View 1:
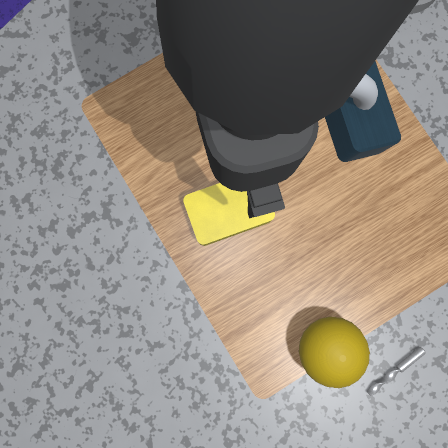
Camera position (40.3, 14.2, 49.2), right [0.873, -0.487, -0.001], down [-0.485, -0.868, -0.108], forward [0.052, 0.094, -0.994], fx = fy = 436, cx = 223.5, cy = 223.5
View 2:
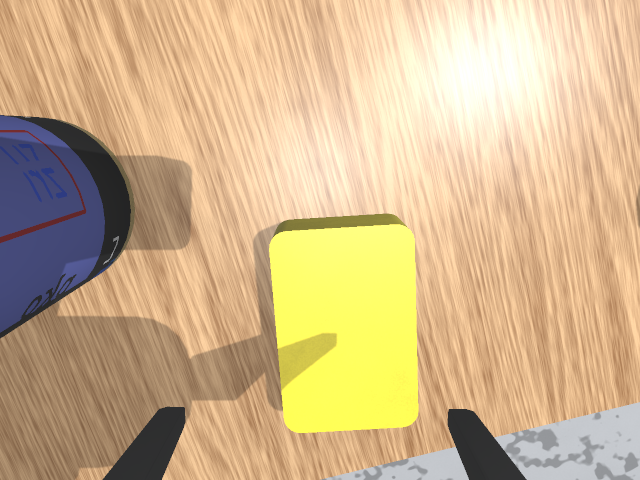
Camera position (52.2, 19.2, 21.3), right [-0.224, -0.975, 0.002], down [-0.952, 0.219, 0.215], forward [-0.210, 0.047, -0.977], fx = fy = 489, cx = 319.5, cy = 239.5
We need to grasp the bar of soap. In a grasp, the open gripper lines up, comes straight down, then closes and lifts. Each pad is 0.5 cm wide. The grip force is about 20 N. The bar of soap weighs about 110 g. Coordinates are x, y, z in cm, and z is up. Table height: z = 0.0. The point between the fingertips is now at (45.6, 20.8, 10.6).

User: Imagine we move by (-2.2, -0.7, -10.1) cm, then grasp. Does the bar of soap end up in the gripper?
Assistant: Yes

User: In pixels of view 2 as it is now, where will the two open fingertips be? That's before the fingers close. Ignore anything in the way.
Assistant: (273, 328) and (414, 329)

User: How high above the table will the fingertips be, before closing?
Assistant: 0.5 cm

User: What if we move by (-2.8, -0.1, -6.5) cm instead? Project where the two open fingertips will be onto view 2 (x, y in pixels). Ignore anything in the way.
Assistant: (252, 383) and (418, 384)

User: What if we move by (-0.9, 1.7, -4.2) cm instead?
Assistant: (178, 377) and (370, 379)

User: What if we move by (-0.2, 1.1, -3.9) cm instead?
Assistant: (186, 360) and (384, 362)

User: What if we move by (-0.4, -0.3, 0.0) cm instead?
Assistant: (203, 427) and (464, 429)

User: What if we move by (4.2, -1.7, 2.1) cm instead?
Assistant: (180, 259) and (531, 262)

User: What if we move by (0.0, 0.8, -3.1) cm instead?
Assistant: (185, 363) and (394, 365)

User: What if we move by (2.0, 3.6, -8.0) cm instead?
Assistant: (138, 276) and (299, 277)

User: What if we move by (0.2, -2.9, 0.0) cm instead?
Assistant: (299, 381) and (566, 383)
